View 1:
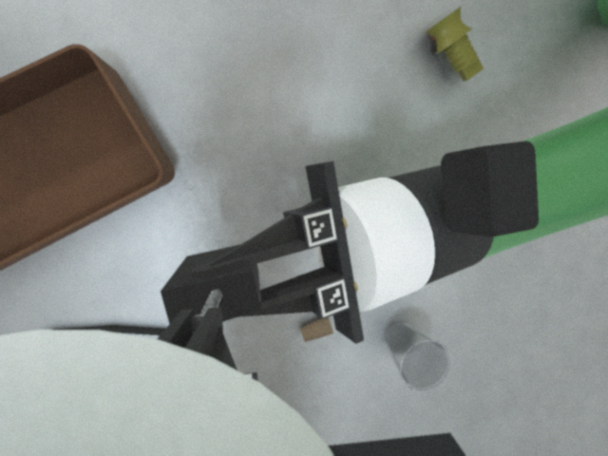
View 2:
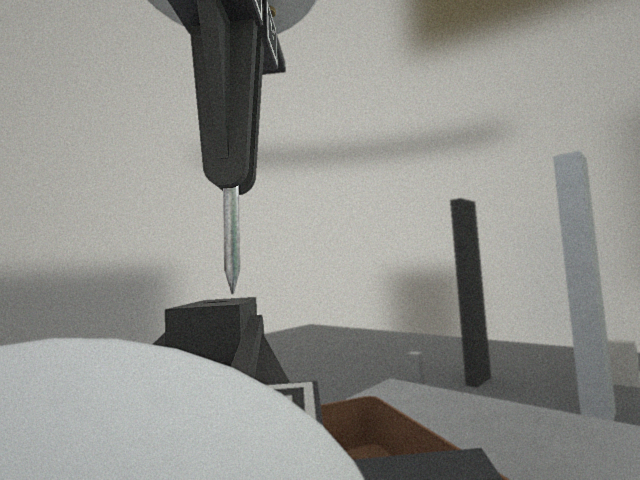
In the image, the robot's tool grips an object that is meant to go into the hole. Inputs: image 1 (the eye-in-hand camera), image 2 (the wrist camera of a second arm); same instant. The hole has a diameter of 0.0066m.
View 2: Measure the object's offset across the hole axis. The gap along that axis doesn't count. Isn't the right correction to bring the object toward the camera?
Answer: No
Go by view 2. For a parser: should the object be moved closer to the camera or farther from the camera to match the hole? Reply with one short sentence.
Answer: It should be moved farther from the camera.
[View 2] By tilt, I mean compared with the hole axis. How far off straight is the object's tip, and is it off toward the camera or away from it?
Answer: 3°, toward the camera
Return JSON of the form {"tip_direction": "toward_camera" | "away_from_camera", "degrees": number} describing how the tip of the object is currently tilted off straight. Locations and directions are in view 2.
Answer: {"tip_direction": "toward_camera", "degrees": 3}
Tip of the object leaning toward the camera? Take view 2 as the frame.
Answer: Yes
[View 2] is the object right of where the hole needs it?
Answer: yes
